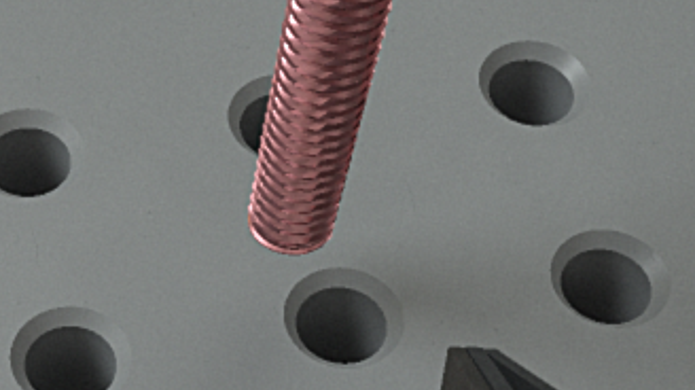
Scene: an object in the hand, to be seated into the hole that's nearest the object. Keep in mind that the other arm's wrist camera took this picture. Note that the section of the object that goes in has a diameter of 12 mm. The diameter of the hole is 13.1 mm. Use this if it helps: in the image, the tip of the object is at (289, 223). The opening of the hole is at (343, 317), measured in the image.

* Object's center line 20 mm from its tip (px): (313, 115)
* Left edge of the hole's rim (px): (298, 306)
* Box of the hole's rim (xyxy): [297, 279, 389, 356]
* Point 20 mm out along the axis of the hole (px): (369, 230)
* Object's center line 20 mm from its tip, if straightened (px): (312, 124)
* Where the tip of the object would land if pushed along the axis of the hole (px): (276, 284)
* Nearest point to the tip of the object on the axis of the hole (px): (361, 257)
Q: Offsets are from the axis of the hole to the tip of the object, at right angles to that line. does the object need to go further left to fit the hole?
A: no
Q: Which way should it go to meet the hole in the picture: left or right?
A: Right
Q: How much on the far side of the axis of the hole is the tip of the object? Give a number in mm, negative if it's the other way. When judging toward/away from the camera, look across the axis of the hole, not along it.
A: 2.7
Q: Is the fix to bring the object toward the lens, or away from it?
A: Toward the lens, 2.7 mm.
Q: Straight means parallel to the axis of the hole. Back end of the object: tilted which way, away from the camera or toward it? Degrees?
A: Away from the camera, 4.2°
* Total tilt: 4.2 degrees
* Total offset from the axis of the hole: 10.8 mm
